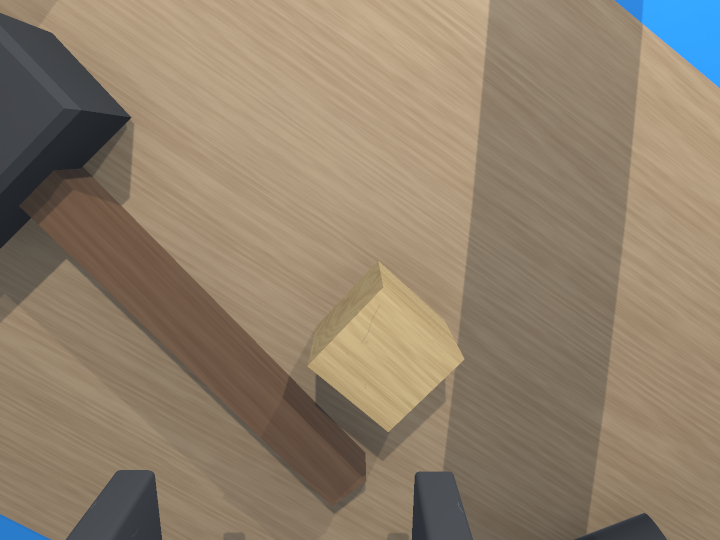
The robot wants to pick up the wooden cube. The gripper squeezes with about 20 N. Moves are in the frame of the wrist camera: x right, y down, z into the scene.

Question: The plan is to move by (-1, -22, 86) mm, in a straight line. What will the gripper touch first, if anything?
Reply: The wooden cube
